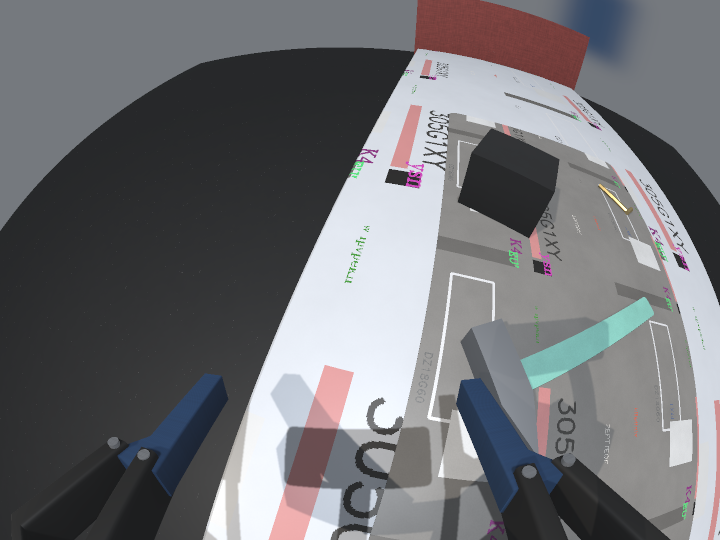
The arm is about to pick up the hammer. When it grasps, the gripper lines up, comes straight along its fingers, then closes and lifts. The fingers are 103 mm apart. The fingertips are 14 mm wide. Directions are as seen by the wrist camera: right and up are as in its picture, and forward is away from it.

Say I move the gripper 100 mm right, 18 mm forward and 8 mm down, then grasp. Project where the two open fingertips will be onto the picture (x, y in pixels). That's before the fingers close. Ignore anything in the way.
[439, 392] and [591, 368]

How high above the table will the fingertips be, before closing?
15 mm

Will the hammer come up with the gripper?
Yes

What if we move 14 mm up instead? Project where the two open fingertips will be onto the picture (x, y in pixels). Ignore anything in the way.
[221, 358] and [461, 362]

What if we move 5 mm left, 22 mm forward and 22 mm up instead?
[231, 331] and [436, 334]

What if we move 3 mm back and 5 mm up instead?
[220, 380] and [461, 385]

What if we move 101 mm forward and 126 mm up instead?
[283, 177] and [414, 176]

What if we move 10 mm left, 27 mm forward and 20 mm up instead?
[226, 332] and [424, 336]

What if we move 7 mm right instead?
[239, 390] and [473, 391]
